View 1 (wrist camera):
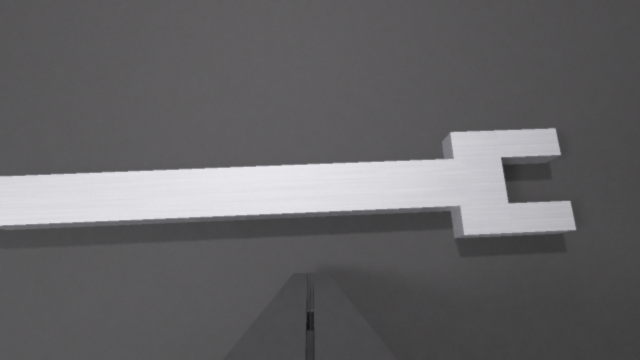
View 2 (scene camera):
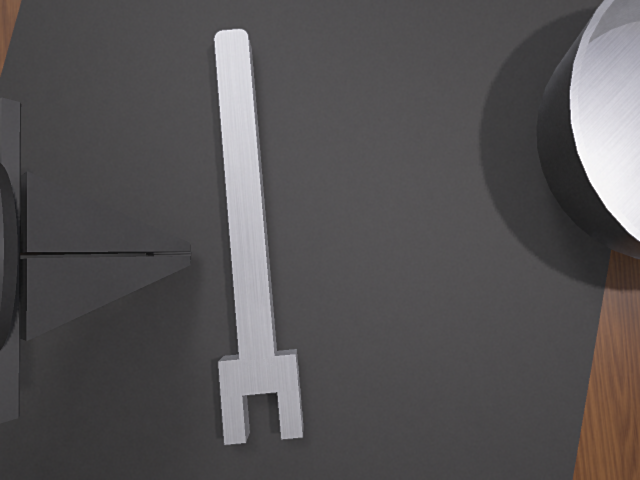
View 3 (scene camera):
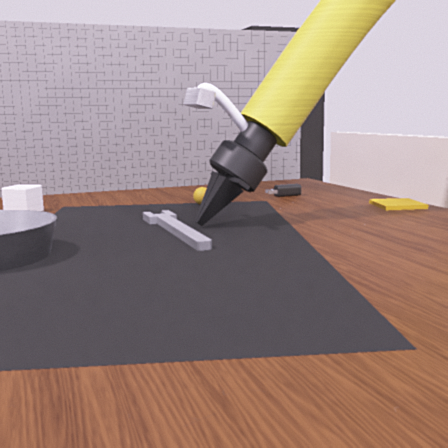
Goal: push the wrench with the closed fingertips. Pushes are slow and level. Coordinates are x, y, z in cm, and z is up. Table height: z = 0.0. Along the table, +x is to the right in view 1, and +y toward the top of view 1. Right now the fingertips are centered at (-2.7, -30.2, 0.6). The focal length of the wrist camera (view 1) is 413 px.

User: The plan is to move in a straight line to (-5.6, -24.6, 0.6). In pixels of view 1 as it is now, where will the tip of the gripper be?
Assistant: (237, 135)

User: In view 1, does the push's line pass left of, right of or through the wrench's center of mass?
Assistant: Left of it

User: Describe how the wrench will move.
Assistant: It slides, and turns clockwise by about 15° (seen from above).
